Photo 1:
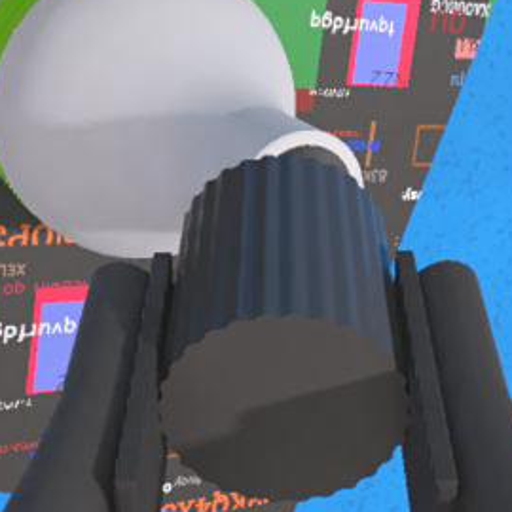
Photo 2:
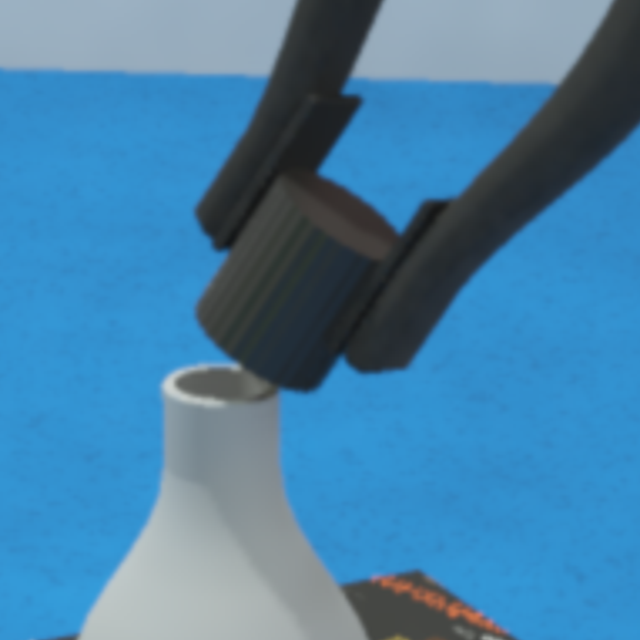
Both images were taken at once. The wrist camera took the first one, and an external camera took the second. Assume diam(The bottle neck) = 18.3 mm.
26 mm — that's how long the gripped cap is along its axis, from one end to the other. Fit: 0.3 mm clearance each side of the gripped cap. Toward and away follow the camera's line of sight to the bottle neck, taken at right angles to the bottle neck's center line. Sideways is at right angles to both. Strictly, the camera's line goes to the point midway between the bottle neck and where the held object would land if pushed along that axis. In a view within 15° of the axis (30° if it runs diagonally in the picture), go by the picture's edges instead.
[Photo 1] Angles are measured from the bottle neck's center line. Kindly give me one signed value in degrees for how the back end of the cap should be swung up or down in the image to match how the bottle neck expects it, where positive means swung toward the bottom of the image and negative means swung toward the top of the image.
-29°
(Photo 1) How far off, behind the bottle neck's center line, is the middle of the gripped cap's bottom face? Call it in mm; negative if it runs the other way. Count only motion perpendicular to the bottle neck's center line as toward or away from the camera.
-4.7
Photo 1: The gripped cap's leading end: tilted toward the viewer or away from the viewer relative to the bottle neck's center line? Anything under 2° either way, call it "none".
away
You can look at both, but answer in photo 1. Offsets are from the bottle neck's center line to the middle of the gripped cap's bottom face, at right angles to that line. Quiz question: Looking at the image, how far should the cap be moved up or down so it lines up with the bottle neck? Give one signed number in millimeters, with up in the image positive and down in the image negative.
+4.7 mm
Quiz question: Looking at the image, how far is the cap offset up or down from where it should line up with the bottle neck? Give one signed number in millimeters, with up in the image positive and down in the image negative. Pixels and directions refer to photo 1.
-4.7 mm
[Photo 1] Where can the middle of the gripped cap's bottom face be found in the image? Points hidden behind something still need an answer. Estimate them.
(283, 240)
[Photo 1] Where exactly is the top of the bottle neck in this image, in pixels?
(301, 203)
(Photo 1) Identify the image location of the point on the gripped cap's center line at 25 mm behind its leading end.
(284, 407)
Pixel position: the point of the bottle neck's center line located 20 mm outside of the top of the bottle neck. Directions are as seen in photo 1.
(394, 262)
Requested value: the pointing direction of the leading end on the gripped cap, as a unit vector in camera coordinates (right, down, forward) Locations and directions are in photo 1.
[0.00, -0.45, 0.90]
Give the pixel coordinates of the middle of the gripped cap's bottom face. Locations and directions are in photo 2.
(258, 346)
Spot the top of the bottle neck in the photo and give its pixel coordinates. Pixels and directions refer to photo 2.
(221, 383)
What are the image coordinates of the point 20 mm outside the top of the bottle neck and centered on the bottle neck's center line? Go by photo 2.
(221, 260)
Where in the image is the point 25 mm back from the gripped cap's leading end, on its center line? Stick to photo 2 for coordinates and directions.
(342, 219)
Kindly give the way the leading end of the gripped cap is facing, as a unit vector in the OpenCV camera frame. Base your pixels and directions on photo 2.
[-0.57, 0.72, 0.38]
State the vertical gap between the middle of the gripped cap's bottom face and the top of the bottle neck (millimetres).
7.5 mm
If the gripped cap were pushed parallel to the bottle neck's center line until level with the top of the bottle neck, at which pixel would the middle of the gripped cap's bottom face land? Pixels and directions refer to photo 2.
(258, 392)
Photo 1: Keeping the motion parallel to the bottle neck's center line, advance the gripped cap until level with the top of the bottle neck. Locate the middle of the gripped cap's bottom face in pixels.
(253, 219)
